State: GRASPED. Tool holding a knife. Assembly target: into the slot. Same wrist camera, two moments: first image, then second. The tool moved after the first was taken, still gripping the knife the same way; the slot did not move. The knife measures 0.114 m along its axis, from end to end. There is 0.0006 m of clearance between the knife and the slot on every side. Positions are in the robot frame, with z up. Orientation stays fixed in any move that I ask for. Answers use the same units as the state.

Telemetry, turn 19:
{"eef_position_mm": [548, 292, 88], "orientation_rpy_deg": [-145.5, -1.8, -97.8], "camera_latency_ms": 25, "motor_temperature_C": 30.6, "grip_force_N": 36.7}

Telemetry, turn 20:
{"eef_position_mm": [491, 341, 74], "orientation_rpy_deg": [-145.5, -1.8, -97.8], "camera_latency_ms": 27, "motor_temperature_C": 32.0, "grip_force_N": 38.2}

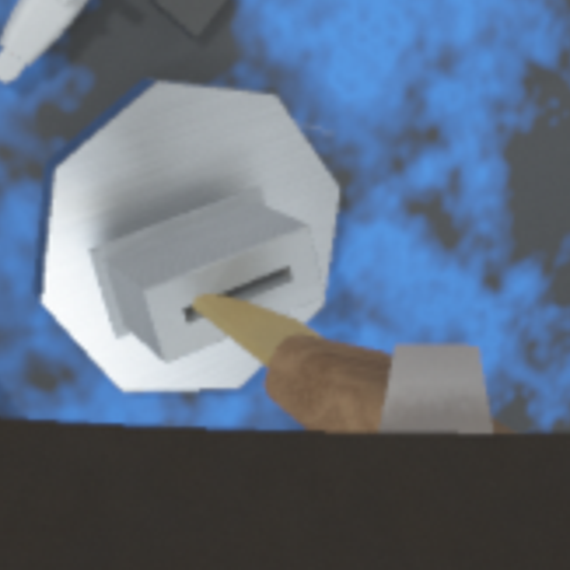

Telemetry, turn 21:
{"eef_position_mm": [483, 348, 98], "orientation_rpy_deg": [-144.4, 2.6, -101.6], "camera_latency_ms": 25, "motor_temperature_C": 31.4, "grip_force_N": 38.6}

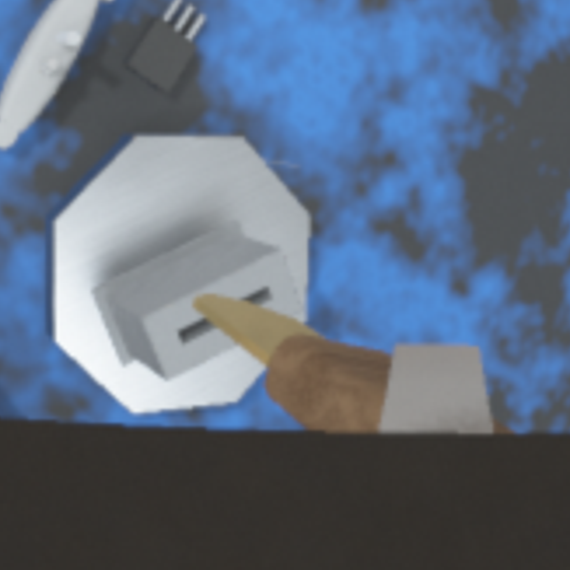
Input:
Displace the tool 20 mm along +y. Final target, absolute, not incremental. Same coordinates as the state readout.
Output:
[483, 368, 98]
